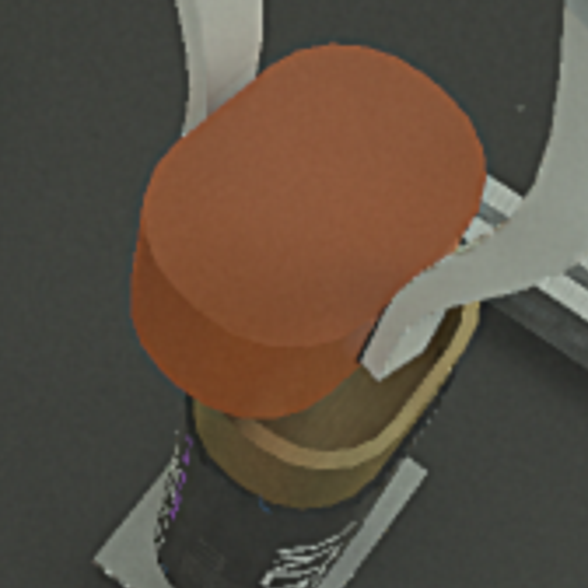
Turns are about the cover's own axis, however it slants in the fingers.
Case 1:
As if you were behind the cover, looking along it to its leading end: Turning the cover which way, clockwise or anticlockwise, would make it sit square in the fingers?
clockwise

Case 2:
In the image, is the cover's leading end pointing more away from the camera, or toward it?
away
